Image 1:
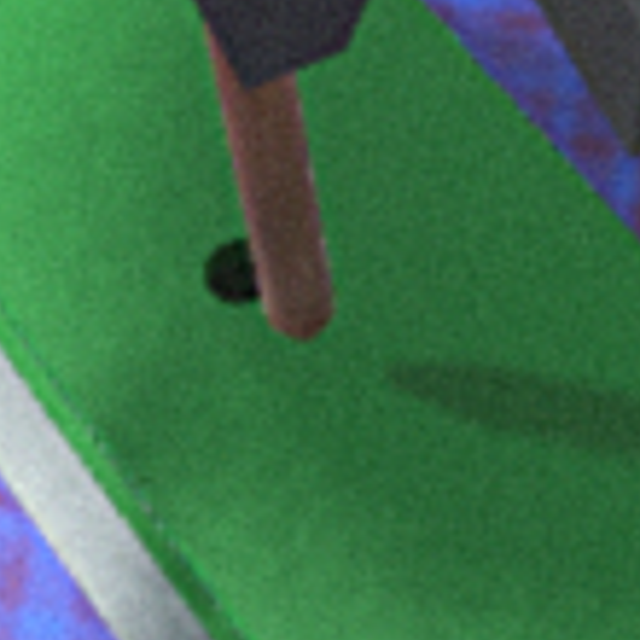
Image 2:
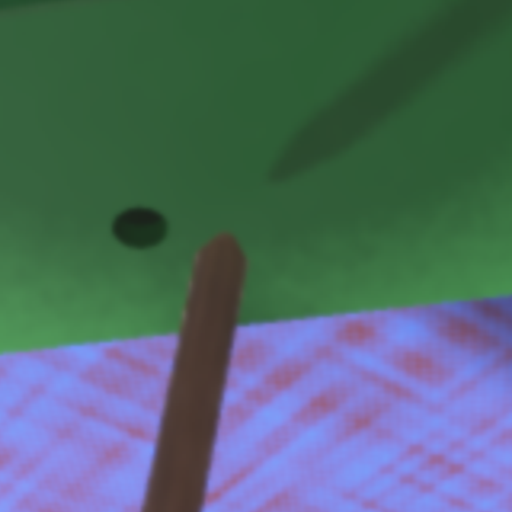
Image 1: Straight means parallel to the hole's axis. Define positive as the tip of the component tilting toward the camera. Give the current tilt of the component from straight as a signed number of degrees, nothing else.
9
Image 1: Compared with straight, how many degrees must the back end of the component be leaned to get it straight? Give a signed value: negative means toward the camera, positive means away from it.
-9°
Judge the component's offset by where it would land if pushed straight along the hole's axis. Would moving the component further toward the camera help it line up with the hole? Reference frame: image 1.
No
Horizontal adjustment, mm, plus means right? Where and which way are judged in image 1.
-3.7 mm
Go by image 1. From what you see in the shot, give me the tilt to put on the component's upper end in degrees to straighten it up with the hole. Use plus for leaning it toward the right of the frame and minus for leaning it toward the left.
2°
